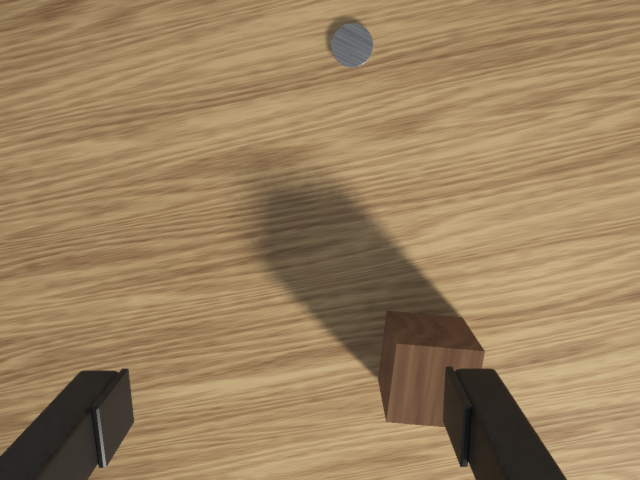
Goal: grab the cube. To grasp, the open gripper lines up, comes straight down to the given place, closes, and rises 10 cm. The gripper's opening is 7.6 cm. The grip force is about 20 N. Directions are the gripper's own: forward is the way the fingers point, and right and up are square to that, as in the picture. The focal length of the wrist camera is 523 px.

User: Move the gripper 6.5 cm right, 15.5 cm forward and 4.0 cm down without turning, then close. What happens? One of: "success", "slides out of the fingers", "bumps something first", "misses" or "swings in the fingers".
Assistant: misses

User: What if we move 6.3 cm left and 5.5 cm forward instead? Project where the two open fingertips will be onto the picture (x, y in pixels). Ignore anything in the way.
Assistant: (10, 312) and (227, 310)
